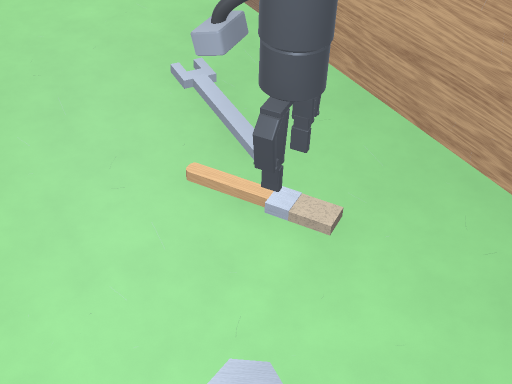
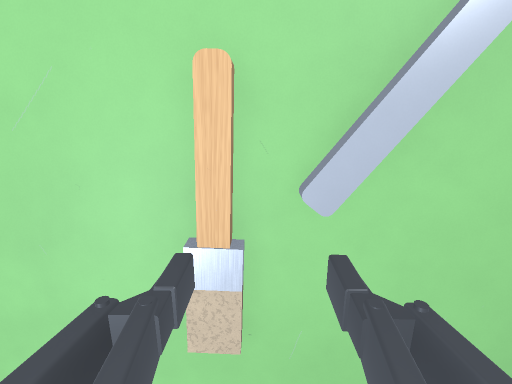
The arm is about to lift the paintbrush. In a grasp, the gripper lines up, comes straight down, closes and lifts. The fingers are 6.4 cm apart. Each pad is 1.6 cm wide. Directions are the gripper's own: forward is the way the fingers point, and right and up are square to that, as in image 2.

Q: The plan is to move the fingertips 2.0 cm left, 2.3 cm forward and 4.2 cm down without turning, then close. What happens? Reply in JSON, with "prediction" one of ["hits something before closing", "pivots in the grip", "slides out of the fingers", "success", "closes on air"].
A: {"prediction": "success"}
